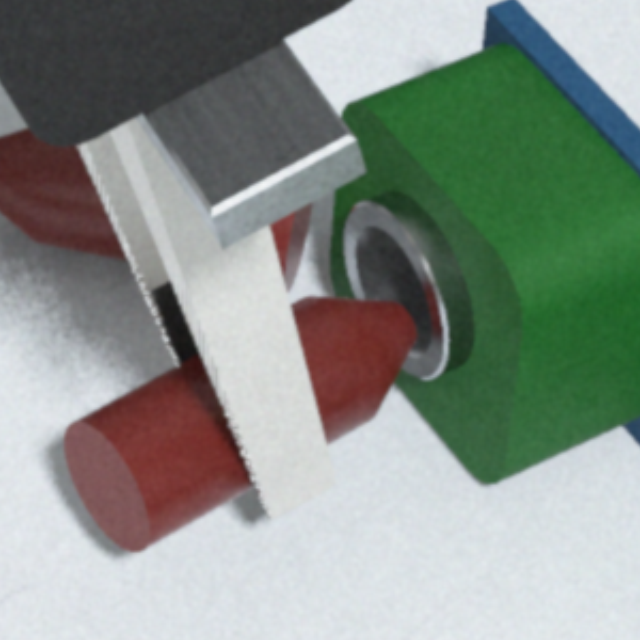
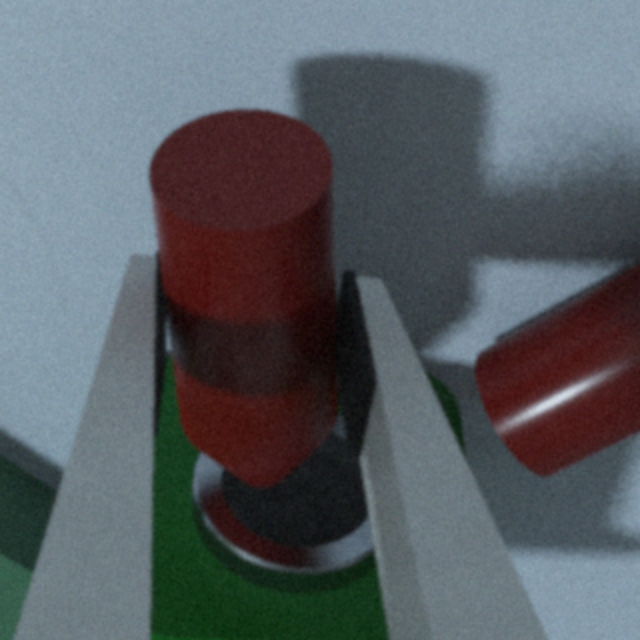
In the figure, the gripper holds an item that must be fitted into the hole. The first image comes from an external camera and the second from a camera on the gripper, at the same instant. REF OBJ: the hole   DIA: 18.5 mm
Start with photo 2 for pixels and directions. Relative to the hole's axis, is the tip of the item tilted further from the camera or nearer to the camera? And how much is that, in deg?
0.9° further
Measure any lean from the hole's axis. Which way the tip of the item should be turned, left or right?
It should be turned to the left.
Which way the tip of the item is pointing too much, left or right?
It points too much to the right.
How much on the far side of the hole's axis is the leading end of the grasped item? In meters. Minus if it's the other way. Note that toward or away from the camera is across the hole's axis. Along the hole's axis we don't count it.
0.0008
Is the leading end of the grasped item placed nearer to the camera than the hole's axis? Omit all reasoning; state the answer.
no
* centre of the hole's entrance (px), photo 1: (393, 291)
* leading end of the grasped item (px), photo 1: (401, 323)
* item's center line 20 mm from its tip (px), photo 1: (280, 390)
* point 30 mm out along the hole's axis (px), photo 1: (195, 376)
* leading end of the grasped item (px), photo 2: (263, 466)
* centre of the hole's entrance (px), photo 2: (298, 483)
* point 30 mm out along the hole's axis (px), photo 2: (321, 308)
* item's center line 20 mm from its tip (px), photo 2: (254, 353)
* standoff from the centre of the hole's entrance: 0.0014 m
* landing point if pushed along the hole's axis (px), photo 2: (262, 473)
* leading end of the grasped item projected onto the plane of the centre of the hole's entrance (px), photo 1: (410, 319)
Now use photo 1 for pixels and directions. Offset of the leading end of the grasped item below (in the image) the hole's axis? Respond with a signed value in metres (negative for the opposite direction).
0.0042
